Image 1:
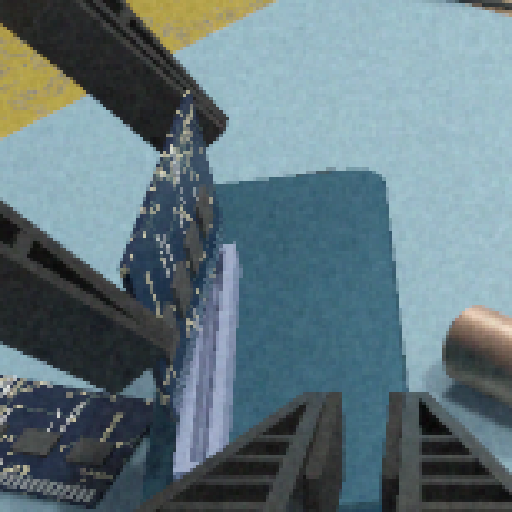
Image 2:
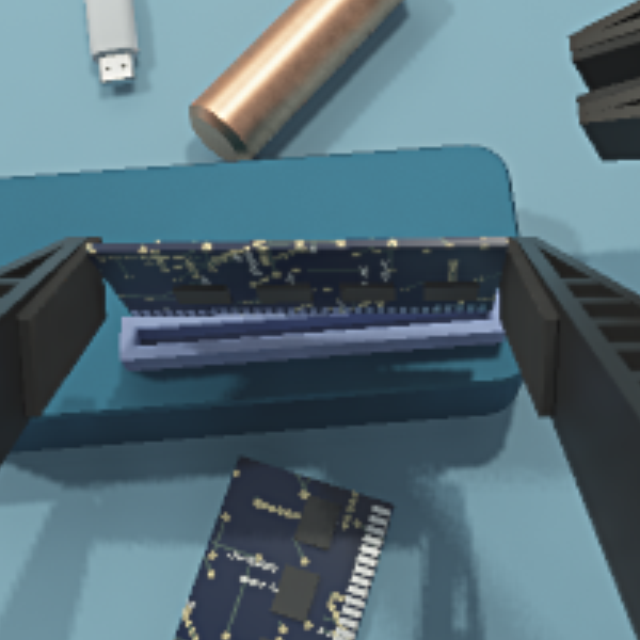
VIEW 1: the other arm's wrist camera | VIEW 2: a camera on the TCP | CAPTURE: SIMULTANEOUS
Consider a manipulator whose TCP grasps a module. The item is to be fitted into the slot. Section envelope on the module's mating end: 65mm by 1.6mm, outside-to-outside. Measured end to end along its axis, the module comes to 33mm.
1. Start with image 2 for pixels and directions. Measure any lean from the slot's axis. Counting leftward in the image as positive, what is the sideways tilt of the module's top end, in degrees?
3°
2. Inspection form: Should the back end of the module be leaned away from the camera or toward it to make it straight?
The back end should be leaned 2° away from the camera.
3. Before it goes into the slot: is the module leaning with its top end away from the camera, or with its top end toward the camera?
toward
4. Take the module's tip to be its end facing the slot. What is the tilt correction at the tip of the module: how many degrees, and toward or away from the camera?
2° toward the camera
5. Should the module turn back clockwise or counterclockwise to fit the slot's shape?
counterclockwise
